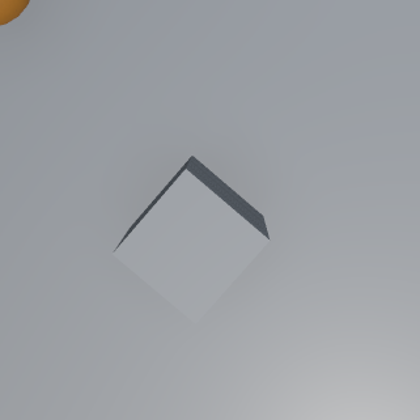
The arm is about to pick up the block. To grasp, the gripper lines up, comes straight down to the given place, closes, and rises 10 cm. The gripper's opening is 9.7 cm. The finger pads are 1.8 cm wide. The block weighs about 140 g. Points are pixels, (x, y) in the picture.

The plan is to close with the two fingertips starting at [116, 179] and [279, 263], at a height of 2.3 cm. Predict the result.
It's held firmly, and lifts cleanly.
